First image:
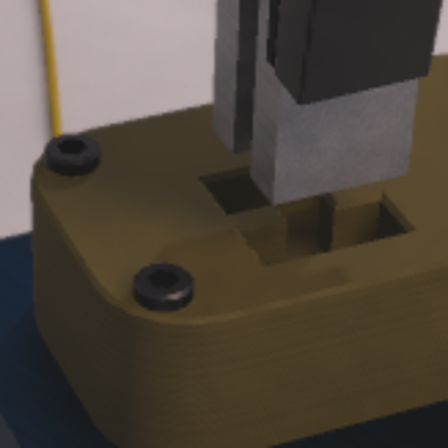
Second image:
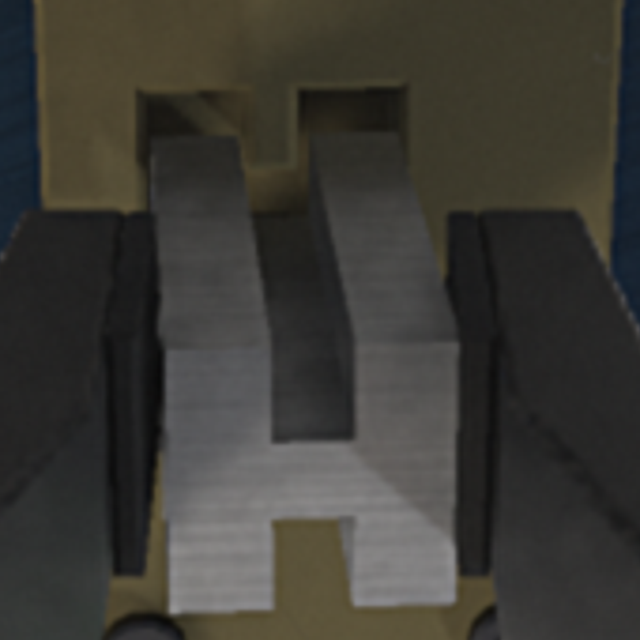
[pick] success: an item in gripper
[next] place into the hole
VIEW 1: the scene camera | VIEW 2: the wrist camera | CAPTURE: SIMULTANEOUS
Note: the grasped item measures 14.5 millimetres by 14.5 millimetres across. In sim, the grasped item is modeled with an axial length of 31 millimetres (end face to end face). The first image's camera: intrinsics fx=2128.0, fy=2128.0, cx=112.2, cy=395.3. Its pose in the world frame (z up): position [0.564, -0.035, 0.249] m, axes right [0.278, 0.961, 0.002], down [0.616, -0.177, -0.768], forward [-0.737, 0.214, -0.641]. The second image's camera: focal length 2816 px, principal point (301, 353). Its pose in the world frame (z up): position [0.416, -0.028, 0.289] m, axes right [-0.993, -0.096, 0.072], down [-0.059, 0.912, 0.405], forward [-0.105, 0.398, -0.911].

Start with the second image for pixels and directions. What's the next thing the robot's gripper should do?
It's lined up and straight, so guide it straight in.
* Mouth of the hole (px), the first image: (304, 203)
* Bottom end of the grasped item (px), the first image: (308, 150)
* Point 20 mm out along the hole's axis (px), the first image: (317, 29)
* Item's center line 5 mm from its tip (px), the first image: (311, 107)
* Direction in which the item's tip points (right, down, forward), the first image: [0.00, 0.77, 0.64]
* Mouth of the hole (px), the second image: (272, 212)
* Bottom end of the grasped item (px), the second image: (274, 248)
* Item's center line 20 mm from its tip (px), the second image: (298, 389)
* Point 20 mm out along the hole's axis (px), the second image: (295, 342)
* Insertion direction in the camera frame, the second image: [-0.07, -0.40, 0.91]
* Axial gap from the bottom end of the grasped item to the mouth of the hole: 7 mm
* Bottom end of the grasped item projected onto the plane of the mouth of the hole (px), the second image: (267, 209)
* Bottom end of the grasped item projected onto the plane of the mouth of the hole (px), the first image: (304, 205)
